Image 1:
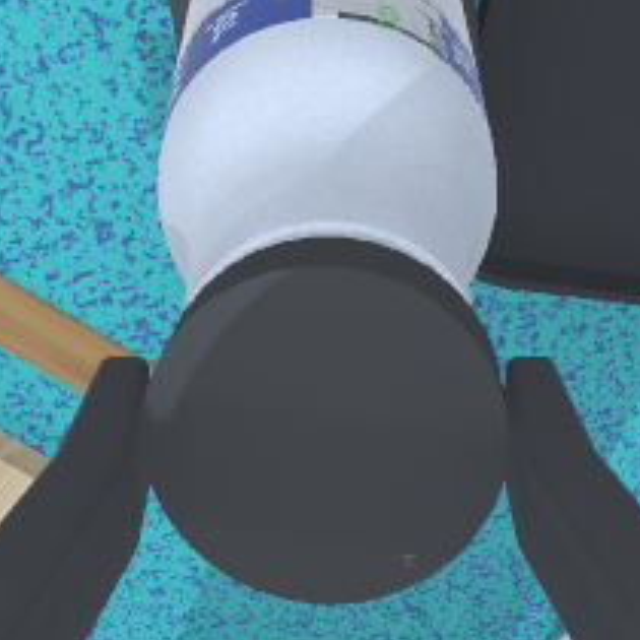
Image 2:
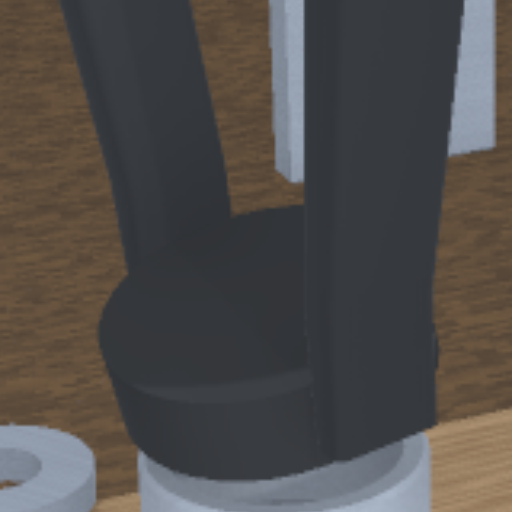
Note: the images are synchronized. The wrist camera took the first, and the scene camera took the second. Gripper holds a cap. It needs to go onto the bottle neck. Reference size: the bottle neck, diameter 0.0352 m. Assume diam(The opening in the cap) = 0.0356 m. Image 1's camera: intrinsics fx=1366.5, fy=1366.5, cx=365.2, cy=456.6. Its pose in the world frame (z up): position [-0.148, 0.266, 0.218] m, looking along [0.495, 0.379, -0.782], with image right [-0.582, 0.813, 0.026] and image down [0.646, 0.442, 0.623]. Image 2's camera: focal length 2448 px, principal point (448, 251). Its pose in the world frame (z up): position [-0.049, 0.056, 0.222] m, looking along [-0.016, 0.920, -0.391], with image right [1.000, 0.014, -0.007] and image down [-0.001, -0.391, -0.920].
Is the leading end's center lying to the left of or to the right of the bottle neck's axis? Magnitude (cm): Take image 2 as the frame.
0.01 cm left
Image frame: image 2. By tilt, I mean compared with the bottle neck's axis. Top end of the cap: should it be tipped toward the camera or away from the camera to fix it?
away
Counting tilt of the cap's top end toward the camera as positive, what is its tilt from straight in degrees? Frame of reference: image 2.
11°
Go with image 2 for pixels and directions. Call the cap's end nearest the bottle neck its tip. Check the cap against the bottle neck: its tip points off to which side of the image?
Right
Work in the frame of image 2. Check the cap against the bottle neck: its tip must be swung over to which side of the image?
Left
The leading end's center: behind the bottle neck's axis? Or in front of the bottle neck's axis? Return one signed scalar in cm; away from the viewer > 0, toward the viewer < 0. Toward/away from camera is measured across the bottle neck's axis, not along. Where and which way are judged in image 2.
0.01
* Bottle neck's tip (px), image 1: (329, 356)
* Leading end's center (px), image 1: (331, 403)
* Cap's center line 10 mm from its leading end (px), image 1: (325, 438)
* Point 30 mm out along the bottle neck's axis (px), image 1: (331, 525)
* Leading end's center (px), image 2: (281, 377)
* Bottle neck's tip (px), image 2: (284, 446)
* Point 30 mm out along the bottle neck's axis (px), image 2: (275, 216)
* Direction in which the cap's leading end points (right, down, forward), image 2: [0.18, 0.81, 0.56]
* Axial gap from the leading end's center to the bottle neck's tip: 0.92 cm
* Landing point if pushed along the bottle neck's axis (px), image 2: (283, 446)
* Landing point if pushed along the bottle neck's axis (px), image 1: (330, 356)
